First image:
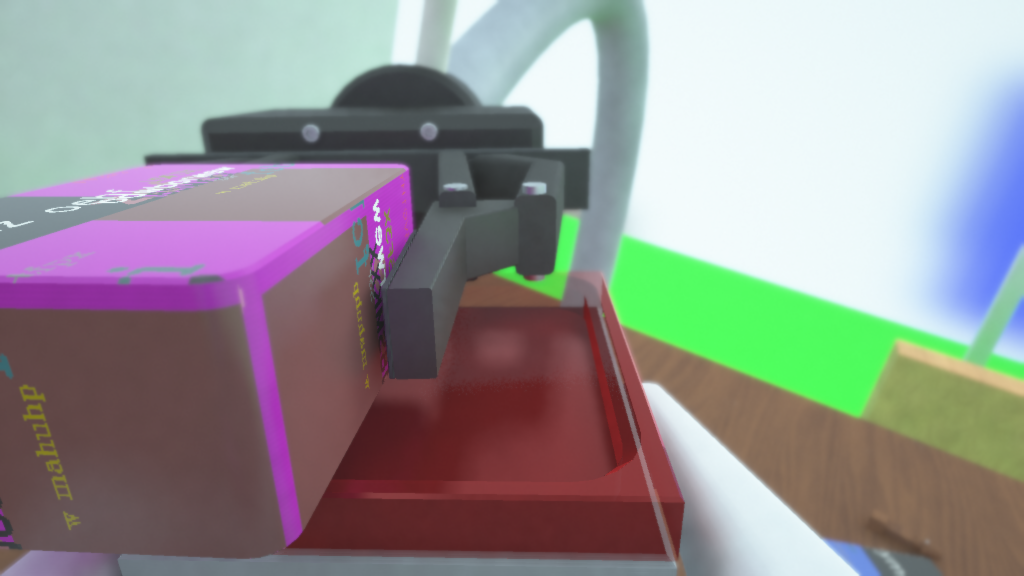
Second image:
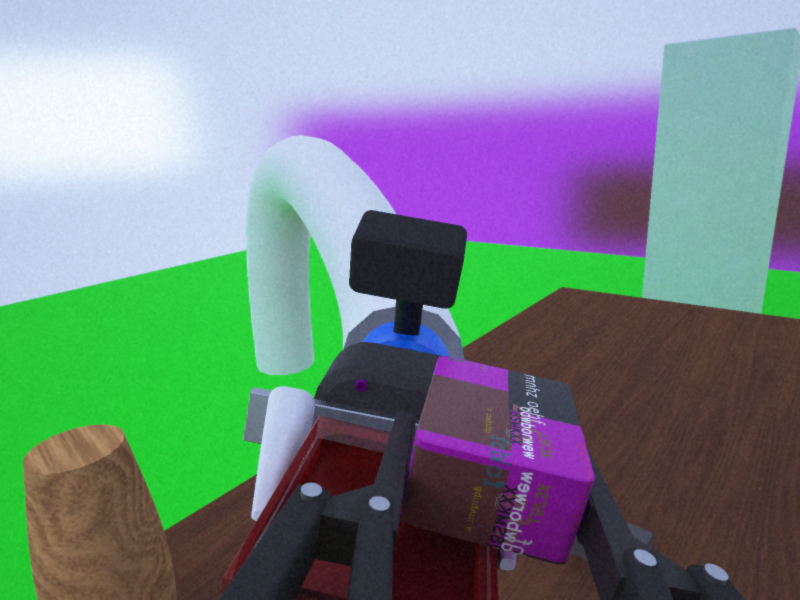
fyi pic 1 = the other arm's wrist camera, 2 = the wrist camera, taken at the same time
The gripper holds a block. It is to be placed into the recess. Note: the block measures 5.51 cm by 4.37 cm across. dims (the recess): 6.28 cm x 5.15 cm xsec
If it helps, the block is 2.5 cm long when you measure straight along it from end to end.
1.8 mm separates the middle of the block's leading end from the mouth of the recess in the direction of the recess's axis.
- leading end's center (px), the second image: (484, 480)
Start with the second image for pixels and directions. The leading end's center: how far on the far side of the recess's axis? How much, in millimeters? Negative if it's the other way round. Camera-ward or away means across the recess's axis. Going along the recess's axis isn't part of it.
19.6
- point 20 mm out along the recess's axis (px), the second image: (399, 440)
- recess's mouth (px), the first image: (438, 342)
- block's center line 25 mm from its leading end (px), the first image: (173, 200)
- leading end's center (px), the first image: (214, 389)
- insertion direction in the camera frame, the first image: [0.01, 0.94, 0.35]
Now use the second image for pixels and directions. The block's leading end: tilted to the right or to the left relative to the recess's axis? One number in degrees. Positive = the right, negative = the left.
0
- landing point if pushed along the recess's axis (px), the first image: (217, 401)
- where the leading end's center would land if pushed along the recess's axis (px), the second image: (483, 485)
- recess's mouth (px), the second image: (387, 503)
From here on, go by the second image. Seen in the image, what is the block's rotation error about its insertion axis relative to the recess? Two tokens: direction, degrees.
clockwise 2
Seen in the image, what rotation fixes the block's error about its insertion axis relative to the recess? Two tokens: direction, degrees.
anticlockwise 2
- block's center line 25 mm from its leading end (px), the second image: (503, 407)
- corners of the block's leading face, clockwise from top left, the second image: (425, 418), (550, 449), (569, 569), (397, 522)
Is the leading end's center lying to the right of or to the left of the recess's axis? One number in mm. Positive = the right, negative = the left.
25.5
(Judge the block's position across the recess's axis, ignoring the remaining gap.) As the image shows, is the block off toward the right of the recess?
Yes
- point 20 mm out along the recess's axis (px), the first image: (431, 219)
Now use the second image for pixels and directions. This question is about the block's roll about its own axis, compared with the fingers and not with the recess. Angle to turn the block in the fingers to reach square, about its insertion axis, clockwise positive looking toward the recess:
-5°
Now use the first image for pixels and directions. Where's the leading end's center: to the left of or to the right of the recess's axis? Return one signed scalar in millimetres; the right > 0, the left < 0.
-31.3
